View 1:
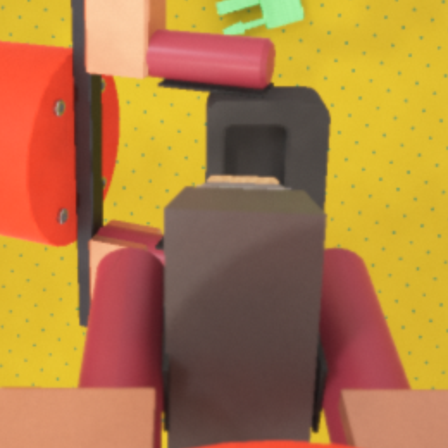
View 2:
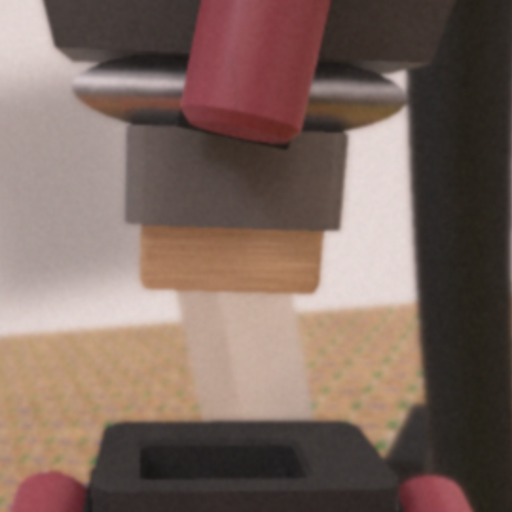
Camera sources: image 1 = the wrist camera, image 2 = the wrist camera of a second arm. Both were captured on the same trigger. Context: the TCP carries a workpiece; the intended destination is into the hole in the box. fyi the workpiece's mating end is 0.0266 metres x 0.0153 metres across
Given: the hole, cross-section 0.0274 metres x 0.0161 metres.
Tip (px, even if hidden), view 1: (241, 228)
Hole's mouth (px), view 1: (254, 176)
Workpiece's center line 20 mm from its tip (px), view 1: (240, 277)
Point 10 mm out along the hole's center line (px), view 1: (257, 191)
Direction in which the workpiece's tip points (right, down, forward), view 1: [0.11, -0.33, 0.94]
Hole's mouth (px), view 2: (219, 457)
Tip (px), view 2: (225, 282)
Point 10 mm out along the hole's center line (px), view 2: (220, 400)
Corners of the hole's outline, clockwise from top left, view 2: (140, 440), (291, 439), (309, 475), (137, 477)
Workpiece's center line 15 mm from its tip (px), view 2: (230, 184)
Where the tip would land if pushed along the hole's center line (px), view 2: (223, 468)
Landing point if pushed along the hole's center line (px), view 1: (236, 177)
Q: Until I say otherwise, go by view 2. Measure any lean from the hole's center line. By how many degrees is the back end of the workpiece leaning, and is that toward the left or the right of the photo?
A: 2°, toward the right.
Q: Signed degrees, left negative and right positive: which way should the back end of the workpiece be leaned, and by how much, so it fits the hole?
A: -2°
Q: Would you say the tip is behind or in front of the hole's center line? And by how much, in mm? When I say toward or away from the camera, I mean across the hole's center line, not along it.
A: In front, 4.8 mm
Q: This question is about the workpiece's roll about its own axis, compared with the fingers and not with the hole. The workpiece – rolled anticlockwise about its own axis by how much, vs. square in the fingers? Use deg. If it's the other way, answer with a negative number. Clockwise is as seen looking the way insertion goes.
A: 0
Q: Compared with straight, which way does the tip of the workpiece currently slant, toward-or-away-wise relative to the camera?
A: Away from the camera
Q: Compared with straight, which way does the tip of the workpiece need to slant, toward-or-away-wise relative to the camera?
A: Toward the camera
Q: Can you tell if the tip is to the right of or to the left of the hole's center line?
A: Right
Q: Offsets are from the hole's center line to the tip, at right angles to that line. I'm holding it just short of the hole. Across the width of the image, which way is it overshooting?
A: To the right.
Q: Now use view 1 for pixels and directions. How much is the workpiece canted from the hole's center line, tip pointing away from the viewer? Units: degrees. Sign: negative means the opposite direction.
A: -2
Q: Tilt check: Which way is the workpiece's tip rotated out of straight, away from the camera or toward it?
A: The tip is rotated 2° toward the camera.
